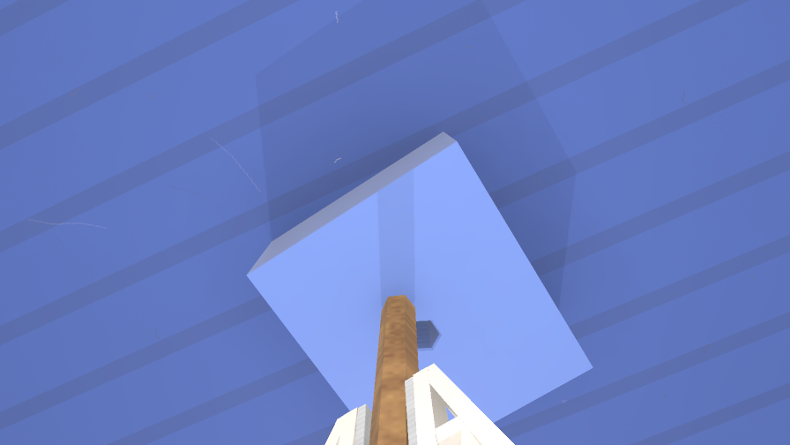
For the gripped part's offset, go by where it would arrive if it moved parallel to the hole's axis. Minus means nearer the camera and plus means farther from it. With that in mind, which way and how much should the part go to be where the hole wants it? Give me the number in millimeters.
+9.4 mm

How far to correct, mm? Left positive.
-6.0 mm

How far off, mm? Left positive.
6.0 mm

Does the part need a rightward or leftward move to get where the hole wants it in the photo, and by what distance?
Rightward, 6.0 mm

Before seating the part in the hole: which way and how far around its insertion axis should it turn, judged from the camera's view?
clockwise 5°

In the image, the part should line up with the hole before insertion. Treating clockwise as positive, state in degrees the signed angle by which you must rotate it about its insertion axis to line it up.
+5°

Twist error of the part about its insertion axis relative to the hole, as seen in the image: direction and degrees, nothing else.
counterclockwise 5°

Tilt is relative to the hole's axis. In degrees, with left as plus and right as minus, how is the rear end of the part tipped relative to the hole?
+2°
